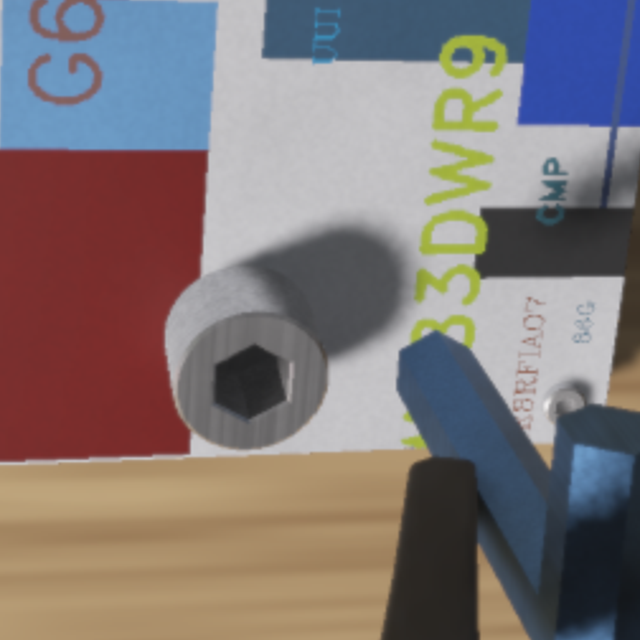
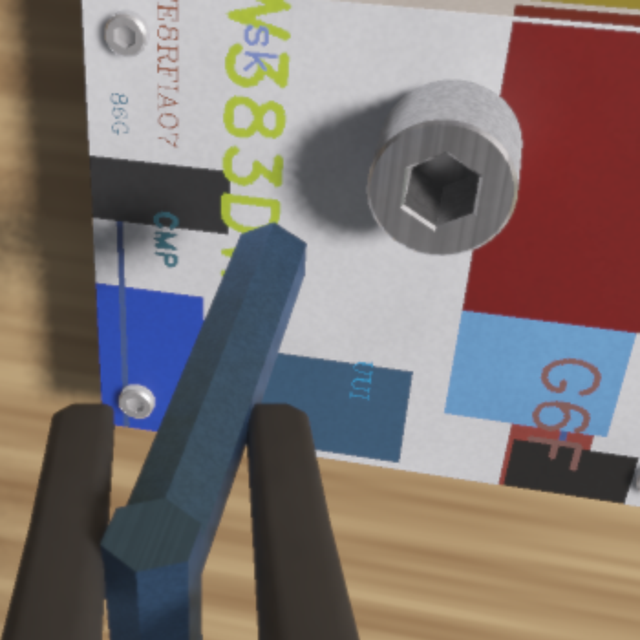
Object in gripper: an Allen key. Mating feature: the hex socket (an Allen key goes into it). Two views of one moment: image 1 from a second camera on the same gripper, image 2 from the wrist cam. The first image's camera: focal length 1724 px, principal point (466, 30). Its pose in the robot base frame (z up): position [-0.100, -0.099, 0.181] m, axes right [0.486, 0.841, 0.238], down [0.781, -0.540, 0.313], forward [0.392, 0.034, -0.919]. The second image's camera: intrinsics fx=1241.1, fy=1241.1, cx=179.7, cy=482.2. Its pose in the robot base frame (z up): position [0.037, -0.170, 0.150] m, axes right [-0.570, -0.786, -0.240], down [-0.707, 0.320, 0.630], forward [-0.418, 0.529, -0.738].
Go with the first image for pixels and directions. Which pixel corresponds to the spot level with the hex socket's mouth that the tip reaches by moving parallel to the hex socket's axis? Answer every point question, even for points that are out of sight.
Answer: (415, 331)
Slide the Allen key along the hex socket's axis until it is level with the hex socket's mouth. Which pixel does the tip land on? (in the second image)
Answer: (286, 220)
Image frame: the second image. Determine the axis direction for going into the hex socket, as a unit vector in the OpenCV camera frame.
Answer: [0.24, -0.63, 0.74]
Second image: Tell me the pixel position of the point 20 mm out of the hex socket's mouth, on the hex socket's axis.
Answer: (423, 287)
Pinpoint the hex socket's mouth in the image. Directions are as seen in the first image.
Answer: (252, 383)
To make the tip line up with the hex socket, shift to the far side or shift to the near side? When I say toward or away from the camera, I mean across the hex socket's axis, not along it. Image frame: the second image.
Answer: Near side
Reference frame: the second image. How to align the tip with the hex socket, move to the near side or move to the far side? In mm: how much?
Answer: 8.1 mm to the near side
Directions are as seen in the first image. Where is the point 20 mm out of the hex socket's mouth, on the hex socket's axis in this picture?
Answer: (279, 493)
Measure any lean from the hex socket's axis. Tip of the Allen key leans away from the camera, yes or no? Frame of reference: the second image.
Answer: No
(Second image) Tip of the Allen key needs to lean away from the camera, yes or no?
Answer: Yes
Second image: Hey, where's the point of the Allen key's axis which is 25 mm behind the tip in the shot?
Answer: (217, 398)
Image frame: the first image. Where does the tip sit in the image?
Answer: (431, 366)
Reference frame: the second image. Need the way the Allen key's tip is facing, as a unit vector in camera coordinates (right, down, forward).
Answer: [0.26, -0.68, 0.68]
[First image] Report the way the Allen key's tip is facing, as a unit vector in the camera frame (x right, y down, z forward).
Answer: [-0.27, -0.24, 0.93]
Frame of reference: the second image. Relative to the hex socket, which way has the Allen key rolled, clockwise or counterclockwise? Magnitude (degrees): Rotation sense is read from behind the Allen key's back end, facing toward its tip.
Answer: 0 degrees
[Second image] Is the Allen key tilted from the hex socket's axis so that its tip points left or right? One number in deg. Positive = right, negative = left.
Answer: 1
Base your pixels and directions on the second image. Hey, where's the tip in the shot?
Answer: (273, 252)
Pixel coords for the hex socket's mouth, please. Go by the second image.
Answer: (440, 192)
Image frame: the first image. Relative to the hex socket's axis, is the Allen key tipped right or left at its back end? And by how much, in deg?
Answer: 3 degrees right
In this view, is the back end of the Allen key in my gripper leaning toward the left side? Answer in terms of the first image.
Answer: No
